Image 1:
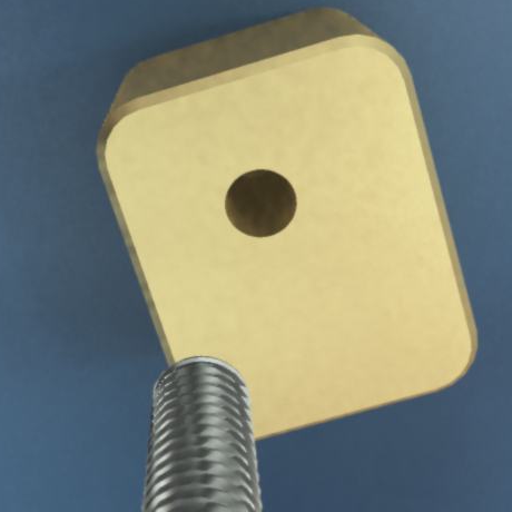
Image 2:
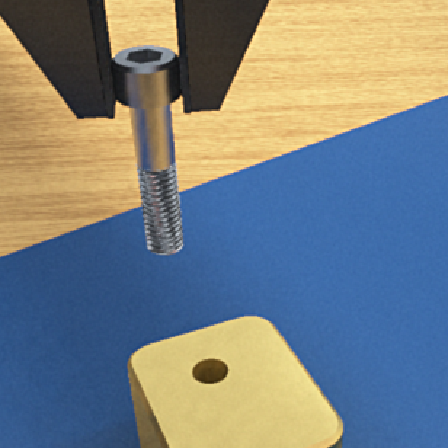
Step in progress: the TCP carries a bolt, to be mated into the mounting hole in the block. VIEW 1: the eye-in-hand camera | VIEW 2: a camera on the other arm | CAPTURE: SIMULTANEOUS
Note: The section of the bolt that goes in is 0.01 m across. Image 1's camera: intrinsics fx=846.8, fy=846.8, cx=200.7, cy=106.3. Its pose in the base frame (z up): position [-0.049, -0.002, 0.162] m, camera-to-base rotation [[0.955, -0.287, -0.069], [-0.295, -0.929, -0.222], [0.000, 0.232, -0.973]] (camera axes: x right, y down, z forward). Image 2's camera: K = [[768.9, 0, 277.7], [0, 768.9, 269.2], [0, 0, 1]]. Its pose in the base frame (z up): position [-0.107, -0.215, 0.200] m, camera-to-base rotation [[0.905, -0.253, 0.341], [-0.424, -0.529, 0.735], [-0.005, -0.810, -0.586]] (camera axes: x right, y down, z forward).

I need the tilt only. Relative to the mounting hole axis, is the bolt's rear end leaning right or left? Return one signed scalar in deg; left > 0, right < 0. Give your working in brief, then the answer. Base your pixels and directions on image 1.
Tip at [201, 397]
10 mm back along its center line: [201, 462]
If it were straight, that would be at [201, 461]
The difference has a component of 0.2 px left
At about 11.25 px/mm, that's 0.2 / 11.25 = 0.0 mm
Its rear end leans asin(0.0 / 10) = 0° that way
=> 0
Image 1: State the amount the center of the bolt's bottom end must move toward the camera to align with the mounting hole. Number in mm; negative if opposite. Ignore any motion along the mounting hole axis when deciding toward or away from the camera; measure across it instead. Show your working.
Image 1: tip at [201, 397], mounting hole at [260, 203]
Image 2: tip at [165, 245], mounting hole at [210, 371]
Let g be the gap along the axis, d the offset away from image 1's camera, and s the offset to the right in image 1
s ≈ -9.5 mm
In image 1 it looks 17.8 mm out along the axis: 0.35 g + 0.93 d + 0.1 s = 17.8
In image 2 it looks 34.1 mm out along the axis: 0.73 g - 0.68 d + 0.08 s = 34.1
Solving: g = 49.3 mm, d = 1.6 mm
=> 1.6
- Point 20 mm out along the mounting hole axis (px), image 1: [271, 255]
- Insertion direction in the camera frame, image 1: [0.00, -0.23, 0.97]
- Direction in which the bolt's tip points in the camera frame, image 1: [0.00, -0.24, 0.97]
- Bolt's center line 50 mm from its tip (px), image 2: [145, 64]
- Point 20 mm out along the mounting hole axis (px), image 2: [206, 320]
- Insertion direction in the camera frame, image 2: [0.01, 0.81, 0.59]
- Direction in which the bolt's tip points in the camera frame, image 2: [0.00, 0.80, 0.60]
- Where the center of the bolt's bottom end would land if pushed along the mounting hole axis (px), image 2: [180, 380]
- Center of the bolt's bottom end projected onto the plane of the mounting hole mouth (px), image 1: [201, 219]
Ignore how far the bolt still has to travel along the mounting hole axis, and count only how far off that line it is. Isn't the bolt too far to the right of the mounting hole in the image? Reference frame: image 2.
No
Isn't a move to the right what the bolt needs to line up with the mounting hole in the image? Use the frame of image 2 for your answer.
Yes
